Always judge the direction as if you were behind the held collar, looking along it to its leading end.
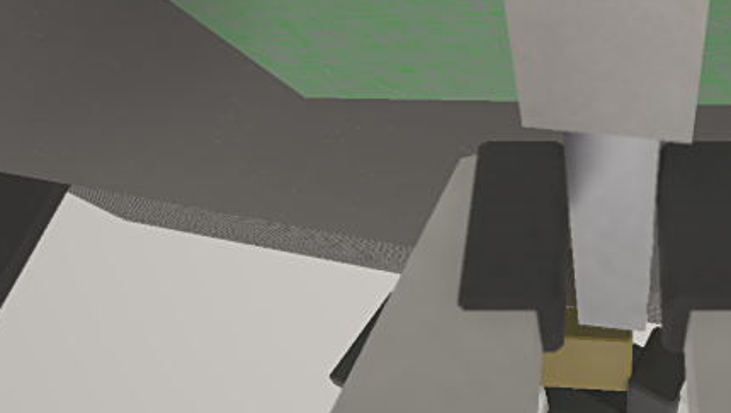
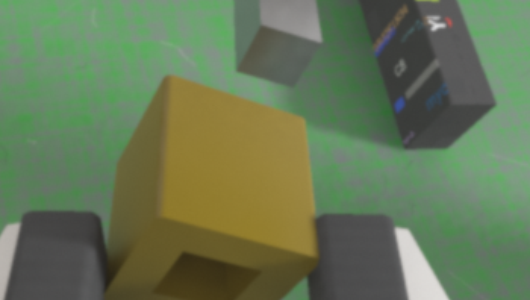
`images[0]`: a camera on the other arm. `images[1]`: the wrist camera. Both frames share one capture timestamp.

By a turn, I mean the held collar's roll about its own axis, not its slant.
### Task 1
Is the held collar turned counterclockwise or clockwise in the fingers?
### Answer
Clockwise
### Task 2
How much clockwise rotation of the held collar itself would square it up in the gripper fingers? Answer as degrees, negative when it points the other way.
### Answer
-24
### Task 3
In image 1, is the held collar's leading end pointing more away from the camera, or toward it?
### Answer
Toward
